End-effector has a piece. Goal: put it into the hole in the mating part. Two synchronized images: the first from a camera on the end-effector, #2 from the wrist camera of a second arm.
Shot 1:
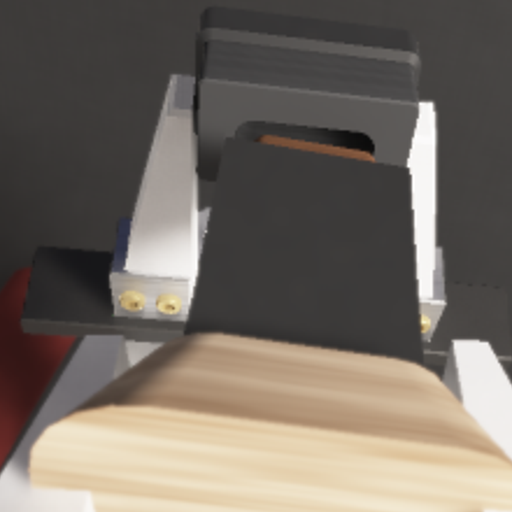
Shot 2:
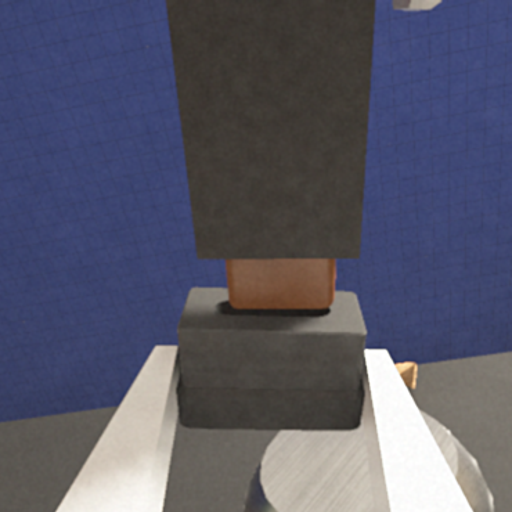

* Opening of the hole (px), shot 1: x=305, y=144
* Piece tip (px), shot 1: x=314, y=153
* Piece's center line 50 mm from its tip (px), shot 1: x=298, y=365
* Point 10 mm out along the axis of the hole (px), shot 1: x=305, y=178
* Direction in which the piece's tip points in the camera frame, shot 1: [0.02, -0.73, 0.69]
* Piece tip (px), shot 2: x=281, y=304
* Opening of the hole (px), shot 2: x=273, y=308
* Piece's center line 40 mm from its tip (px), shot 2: x=275, y=70
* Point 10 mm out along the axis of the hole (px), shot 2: x=273, y=261
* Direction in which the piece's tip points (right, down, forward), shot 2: [0.01, 0.83, 0.56]
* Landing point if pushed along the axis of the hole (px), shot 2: x=281, y=310
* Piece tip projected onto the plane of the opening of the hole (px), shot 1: x=314, y=148
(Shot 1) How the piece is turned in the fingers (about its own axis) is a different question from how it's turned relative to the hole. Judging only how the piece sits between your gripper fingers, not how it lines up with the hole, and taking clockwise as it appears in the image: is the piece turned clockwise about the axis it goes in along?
Yes
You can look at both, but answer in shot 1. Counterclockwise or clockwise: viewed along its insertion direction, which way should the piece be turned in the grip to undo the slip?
It should be turned counterclockwise in the grip.
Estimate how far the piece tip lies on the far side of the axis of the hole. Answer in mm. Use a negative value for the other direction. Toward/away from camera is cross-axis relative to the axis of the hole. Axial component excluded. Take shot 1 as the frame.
0.9
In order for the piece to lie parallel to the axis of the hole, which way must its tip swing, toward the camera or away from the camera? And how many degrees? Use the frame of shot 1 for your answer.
Toward, 1.2°
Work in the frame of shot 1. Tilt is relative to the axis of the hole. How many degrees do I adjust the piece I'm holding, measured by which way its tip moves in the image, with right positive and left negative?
-2.9°
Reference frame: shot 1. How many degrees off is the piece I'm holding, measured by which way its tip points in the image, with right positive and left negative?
2.9°
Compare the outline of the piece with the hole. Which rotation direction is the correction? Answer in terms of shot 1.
Counterclockwise
